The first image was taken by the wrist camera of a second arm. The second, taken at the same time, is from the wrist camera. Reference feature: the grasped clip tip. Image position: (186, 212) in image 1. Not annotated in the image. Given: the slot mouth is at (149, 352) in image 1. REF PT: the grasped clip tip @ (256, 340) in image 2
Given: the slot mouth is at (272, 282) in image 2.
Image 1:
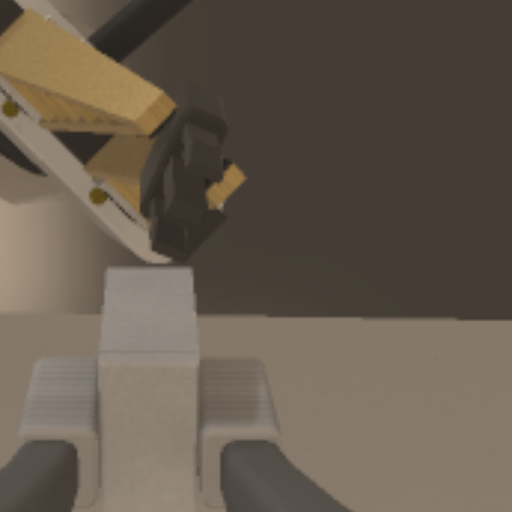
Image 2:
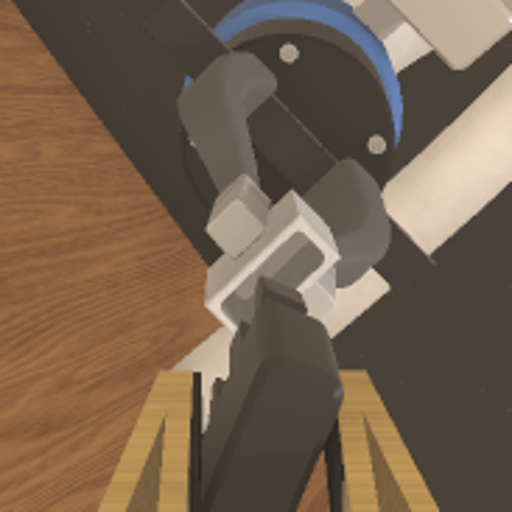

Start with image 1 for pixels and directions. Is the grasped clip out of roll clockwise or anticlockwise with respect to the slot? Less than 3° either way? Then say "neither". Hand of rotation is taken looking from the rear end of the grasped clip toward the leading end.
Anticlockwise

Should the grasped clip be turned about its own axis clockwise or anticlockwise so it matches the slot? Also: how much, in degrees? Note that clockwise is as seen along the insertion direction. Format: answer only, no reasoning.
23° clockwise

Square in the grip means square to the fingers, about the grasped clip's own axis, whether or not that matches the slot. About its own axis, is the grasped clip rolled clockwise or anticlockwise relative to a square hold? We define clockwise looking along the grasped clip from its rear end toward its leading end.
Clockwise

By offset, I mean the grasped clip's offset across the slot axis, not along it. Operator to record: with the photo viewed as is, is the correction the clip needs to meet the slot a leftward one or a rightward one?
Leftward

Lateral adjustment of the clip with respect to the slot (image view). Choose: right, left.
Left
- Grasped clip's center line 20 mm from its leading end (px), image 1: (184, 178)
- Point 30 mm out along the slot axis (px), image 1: (149, 271)
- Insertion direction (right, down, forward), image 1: [0.00, 0.35, -0.94]
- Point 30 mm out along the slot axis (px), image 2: (278, 326)
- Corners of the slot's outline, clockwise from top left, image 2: (216, 306), (299, 227), (328, 258), (246, 337)
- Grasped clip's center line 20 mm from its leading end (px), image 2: (259, 385)
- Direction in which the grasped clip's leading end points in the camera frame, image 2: [0.00, 0.00, 1.00]
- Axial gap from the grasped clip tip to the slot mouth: 56.9 mm
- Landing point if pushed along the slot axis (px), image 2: (250, 254)
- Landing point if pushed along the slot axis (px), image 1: (198, 348)
